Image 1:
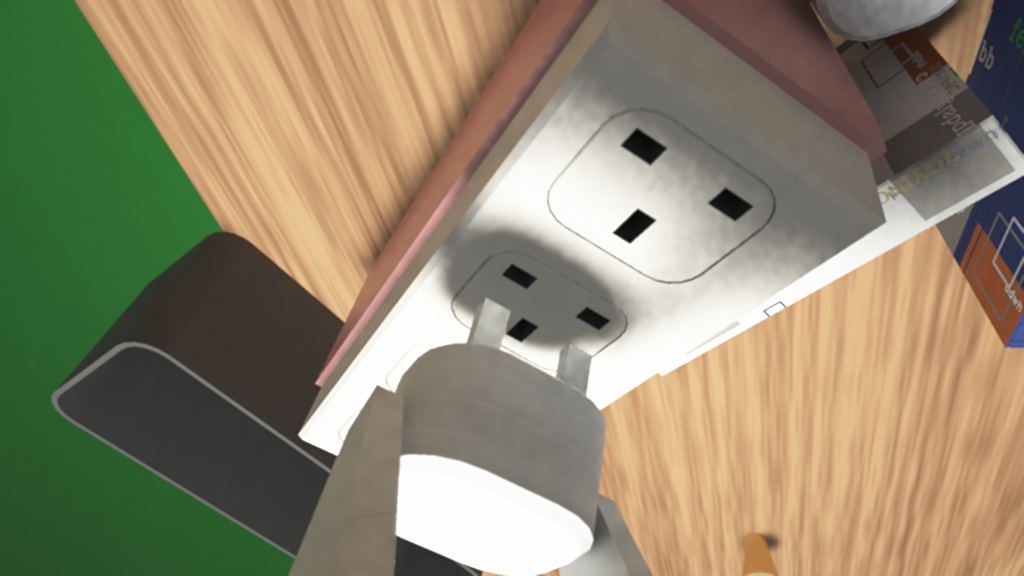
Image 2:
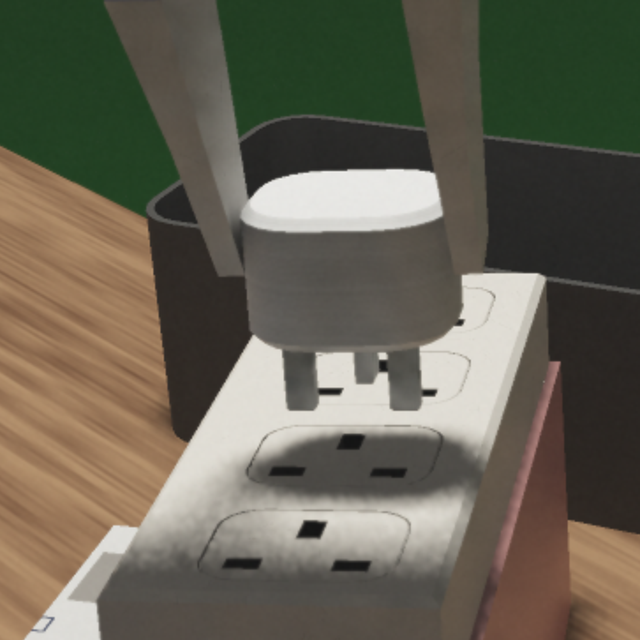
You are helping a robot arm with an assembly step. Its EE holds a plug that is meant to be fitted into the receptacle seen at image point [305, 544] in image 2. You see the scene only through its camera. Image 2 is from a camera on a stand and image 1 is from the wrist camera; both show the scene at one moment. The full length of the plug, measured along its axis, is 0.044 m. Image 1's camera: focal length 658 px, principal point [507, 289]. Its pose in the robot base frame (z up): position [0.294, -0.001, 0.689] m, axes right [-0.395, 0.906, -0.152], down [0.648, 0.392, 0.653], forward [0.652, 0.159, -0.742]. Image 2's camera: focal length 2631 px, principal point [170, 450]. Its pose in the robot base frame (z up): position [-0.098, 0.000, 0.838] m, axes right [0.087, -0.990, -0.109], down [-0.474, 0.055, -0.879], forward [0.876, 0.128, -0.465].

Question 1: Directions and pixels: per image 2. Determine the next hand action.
Move the plug 13.8 mm to the left and 41.0 mm nearer to the camera. Then slide it straight in.
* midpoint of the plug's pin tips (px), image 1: [514, 349]
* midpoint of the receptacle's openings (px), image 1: [656, 205]
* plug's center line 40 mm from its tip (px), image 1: [474, 509]
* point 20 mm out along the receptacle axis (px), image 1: [650, 272]
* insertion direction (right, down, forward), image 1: [0.21, -0.71, 0.67]
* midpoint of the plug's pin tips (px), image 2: [361, 391]
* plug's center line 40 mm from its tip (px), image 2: [349, 211]
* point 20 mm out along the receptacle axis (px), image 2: [298, 453]
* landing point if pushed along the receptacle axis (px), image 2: [366, 462]
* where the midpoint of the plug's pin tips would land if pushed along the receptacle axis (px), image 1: [528, 298]
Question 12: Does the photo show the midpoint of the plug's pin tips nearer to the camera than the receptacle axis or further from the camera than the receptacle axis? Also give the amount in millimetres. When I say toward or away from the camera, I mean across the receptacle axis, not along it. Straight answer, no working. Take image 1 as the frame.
further, 35.5 mm
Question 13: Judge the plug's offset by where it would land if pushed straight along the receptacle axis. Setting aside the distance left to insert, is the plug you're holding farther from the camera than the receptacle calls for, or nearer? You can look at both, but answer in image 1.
Farther
